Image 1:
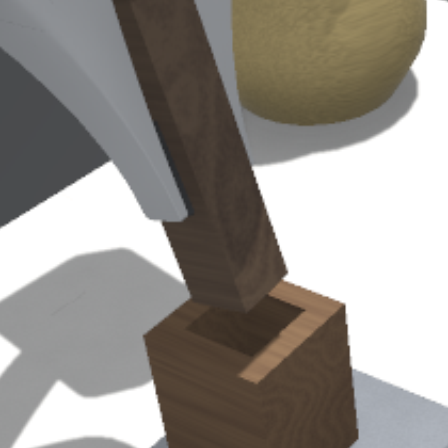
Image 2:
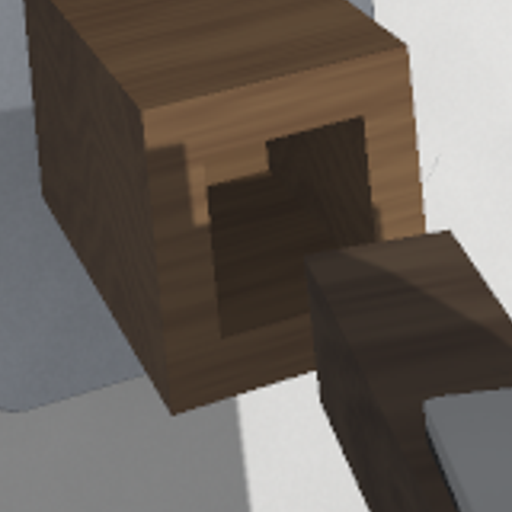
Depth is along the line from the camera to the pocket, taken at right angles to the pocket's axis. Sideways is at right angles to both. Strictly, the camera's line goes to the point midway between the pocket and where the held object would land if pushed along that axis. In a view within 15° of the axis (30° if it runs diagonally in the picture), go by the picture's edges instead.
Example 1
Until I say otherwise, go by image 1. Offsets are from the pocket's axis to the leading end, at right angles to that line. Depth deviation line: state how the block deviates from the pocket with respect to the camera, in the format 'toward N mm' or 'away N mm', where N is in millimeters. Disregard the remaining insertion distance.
toward 4 mm
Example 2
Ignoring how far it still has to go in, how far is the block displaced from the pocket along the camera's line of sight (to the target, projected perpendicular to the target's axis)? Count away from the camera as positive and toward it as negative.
-4 mm
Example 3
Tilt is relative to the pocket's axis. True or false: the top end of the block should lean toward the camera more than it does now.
True
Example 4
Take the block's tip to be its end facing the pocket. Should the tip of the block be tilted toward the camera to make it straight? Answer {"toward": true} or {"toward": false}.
{"toward": false}
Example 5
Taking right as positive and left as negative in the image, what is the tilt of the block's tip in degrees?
9°
